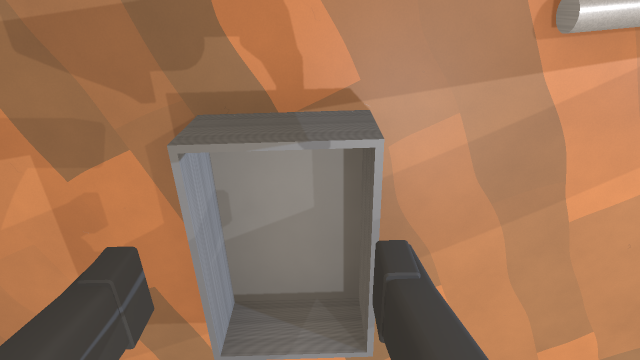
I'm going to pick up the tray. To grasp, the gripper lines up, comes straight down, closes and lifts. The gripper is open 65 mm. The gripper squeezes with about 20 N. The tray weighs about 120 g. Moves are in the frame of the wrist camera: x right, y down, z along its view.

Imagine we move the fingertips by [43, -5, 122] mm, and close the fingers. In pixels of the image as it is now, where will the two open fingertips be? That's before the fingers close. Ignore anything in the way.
[309, 218] and [414, 216]

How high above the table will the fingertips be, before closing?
14 mm

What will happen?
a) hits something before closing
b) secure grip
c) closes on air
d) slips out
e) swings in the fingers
b

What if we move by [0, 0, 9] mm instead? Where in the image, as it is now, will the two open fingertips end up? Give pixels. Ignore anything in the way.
[161, 271] and [369, 266]

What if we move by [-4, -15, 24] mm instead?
[168, 216] and [352, 212]
